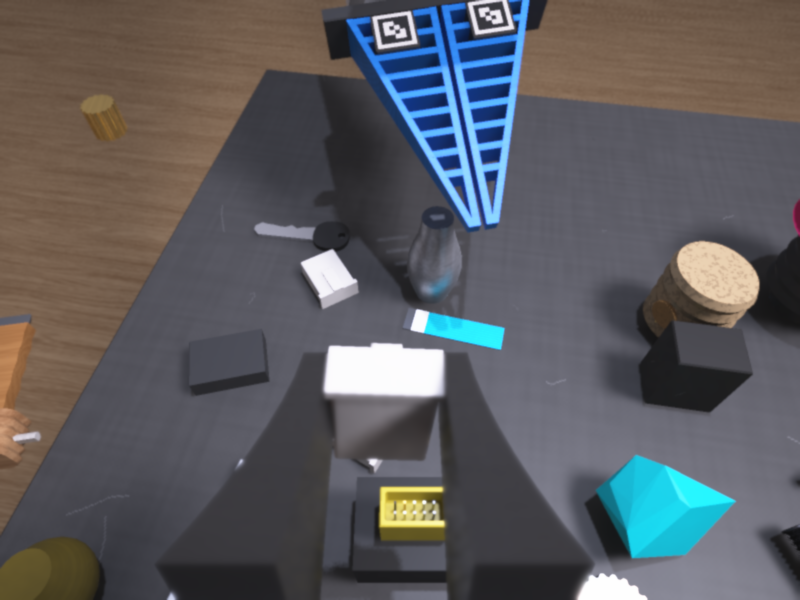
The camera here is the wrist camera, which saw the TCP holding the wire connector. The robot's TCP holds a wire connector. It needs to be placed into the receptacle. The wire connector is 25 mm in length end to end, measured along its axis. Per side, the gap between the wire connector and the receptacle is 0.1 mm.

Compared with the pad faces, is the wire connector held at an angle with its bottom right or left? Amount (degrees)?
left, 3.7 degrees

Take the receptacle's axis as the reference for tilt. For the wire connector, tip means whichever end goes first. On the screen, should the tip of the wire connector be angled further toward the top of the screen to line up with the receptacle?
Yes

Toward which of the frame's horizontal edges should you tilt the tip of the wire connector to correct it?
Toward the top edge

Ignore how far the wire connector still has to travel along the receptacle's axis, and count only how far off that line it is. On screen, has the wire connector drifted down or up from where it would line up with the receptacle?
Down

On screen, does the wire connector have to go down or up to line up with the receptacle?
Up

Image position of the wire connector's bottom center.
x=380, y=440

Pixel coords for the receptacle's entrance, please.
x=414, y=506

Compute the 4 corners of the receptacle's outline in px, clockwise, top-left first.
x=384, y=491, x=444, y=491, x=445, y=521, x=384, y=521

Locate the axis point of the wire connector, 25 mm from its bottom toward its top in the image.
x=386, y=370

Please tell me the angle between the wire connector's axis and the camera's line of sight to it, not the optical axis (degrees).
26.9 degrees

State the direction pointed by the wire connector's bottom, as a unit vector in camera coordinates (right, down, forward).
[-0.06, 0.66, 0.75]

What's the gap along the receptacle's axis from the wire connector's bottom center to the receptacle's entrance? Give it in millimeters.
Hard to tell from nearly end-on: roughly 56 to 75 mm. A side view would settle it.

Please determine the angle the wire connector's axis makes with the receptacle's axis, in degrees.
6.7 degrees
